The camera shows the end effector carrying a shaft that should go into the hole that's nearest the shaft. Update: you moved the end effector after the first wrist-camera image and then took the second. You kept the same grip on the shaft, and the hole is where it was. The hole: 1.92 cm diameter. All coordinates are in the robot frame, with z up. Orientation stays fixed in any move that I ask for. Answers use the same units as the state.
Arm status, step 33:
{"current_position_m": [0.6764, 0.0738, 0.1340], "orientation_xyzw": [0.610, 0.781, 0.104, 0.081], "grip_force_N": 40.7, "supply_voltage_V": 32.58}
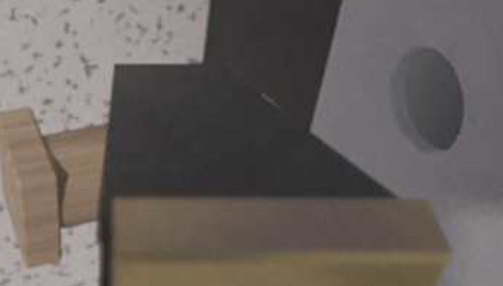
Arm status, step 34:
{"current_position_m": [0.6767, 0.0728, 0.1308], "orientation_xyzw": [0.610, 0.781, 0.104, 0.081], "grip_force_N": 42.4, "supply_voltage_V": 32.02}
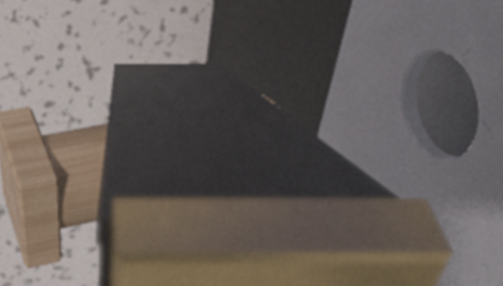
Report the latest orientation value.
[0.610, 0.781, 0.104, 0.081]
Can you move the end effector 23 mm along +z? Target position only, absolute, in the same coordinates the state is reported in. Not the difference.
[0.6767, 0.0728, 0.1538]
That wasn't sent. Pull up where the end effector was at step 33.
[0.6764, 0.0738, 0.1340]
